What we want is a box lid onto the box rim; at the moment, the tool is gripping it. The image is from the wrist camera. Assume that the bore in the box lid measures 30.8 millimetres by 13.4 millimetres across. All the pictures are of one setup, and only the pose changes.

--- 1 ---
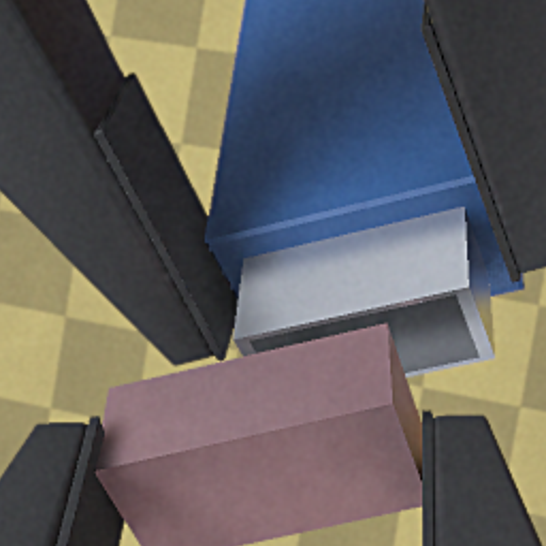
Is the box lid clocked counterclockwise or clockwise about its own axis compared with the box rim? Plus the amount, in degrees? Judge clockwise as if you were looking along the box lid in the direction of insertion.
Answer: 3 deg clockwise
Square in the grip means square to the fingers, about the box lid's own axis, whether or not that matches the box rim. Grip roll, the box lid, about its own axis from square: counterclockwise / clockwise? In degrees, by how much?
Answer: 12 deg counterclockwise
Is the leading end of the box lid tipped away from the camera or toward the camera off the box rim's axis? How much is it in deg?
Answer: 5 deg away
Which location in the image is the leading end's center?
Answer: x=269, y=404
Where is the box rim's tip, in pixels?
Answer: x=365, y=349

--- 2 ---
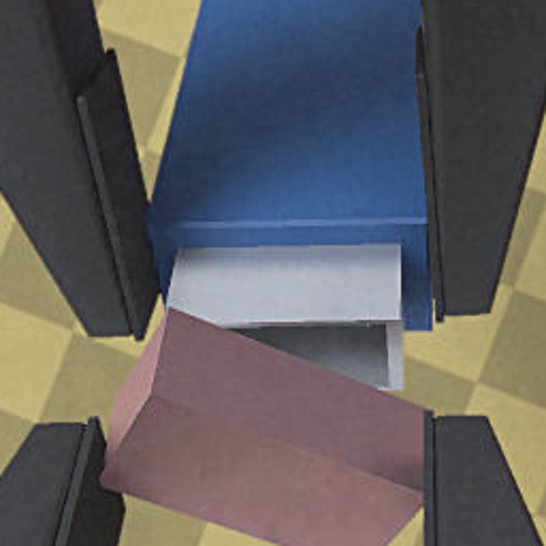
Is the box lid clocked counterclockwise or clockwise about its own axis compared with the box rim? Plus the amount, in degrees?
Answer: 31 deg clockwise
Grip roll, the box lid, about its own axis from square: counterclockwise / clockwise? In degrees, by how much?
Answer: 31 deg clockwise
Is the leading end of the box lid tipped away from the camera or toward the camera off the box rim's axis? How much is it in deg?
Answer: 0 deg
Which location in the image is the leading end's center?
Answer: x=275, y=401
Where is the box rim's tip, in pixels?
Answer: x=285, y=358

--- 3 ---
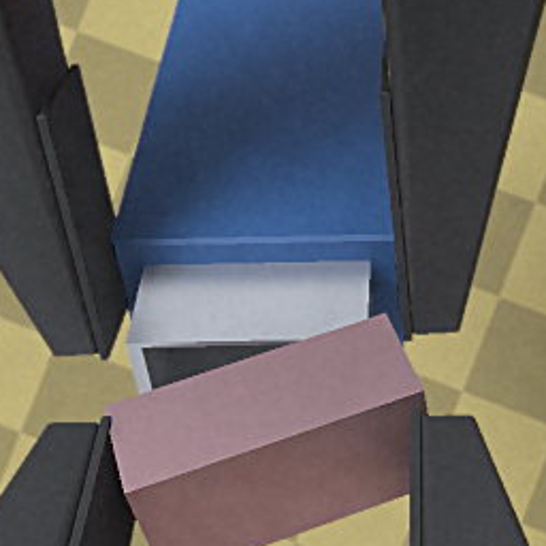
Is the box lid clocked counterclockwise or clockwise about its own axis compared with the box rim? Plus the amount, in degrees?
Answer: 5 deg counterclockwise
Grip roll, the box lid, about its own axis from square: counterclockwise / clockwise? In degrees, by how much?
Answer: 5 deg counterclockwise
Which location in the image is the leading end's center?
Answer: x=261, y=404
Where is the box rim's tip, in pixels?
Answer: x=252, y=376

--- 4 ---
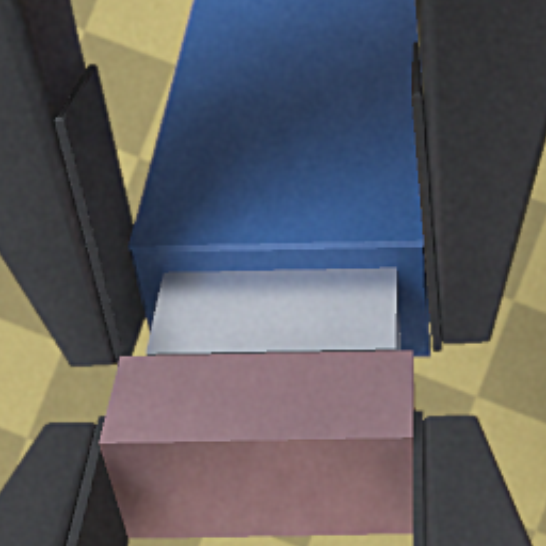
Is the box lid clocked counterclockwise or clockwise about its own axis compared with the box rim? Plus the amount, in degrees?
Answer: 0 deg
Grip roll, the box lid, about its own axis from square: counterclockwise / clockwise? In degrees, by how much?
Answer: 0 deg
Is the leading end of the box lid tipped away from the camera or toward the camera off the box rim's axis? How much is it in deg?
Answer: 0 deg
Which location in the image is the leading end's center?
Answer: x=274, y=401
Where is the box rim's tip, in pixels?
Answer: x=276, y=388

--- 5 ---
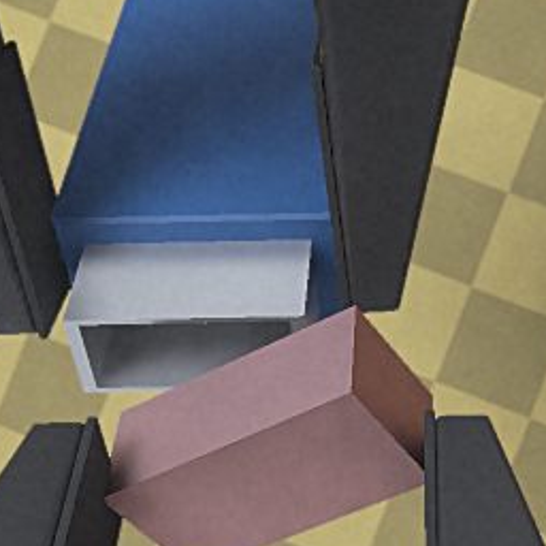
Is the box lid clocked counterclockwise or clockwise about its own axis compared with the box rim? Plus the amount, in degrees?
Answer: 29 deg counterclockwise
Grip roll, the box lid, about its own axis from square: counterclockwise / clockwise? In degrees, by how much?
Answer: 29 deg counterclockwise
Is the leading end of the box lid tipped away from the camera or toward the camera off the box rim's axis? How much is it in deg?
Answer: 0 deg
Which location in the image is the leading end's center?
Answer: x=276, y=401
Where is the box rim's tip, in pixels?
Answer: x=191, y=355

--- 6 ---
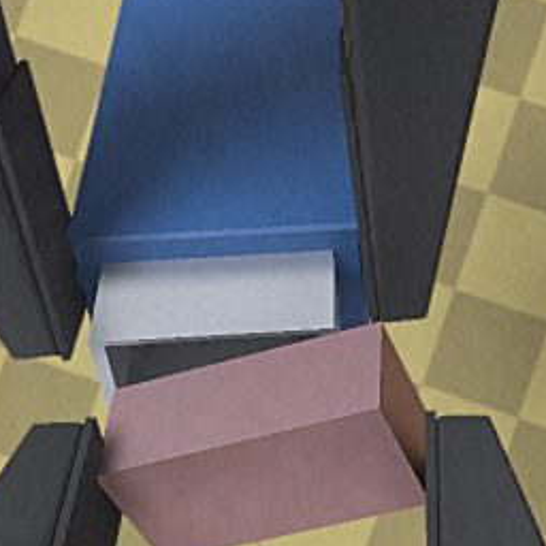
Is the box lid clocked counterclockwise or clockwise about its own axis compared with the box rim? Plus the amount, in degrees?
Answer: 18 deg counterclockwise
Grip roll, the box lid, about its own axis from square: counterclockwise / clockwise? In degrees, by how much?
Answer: 18 deg counterclockwise
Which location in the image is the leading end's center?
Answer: x=274, y=401
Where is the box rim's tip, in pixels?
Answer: x=218, y=372

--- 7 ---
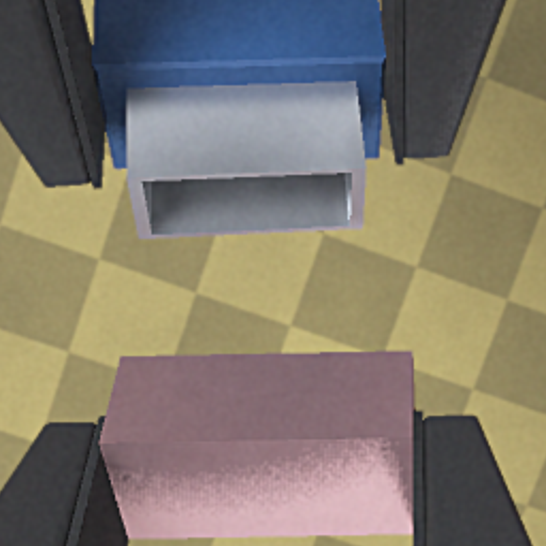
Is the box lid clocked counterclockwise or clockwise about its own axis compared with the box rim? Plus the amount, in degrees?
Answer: 5 deg counterclockwise
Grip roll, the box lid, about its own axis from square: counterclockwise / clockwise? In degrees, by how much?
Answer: 0 deg
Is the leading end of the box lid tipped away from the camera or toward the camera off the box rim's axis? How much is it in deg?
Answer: 15 deg away
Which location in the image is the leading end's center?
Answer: x=274, y=401
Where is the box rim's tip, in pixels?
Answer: x=250, y=204

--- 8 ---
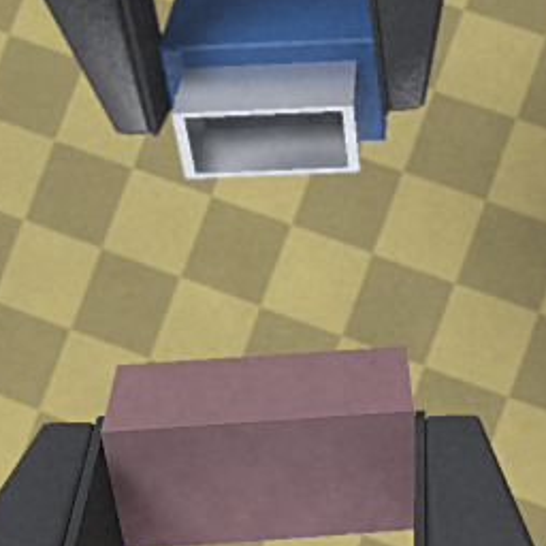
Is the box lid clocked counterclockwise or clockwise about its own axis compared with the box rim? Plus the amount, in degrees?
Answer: 1 deg clockwise
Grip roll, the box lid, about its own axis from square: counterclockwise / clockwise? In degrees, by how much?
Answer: 0 deg
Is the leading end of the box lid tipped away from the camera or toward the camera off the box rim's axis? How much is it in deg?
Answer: 11 deg away
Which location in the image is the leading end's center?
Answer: x=269, y=412
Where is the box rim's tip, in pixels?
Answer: x=267, y=143
